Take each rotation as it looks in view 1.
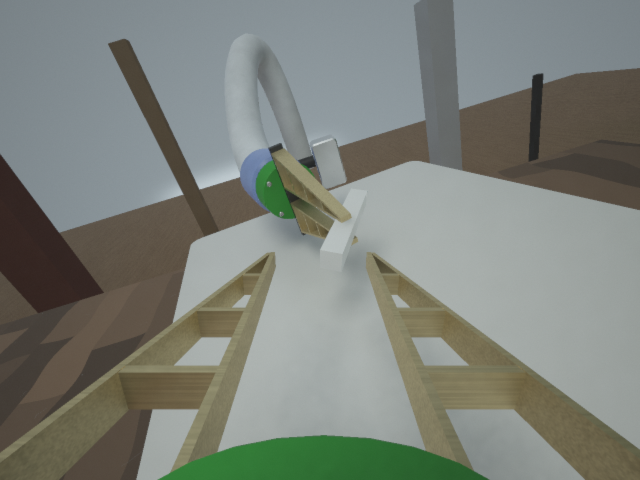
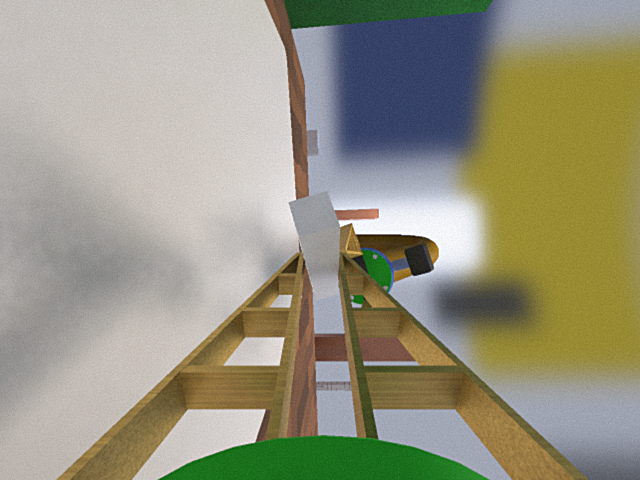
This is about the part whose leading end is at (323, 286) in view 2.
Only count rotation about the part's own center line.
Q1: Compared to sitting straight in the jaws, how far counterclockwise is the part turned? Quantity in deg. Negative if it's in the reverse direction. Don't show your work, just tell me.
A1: -17
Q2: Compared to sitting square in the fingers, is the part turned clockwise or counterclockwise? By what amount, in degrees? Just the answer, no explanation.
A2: clockwise, 17°
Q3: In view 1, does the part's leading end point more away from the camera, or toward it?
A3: toward
